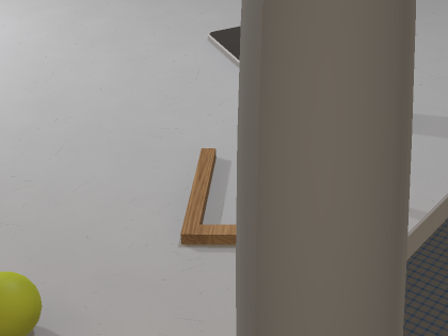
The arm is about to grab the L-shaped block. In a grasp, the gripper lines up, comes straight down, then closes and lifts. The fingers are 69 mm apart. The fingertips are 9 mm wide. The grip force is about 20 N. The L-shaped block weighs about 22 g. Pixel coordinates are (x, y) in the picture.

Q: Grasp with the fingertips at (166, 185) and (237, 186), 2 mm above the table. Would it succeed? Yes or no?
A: Yes
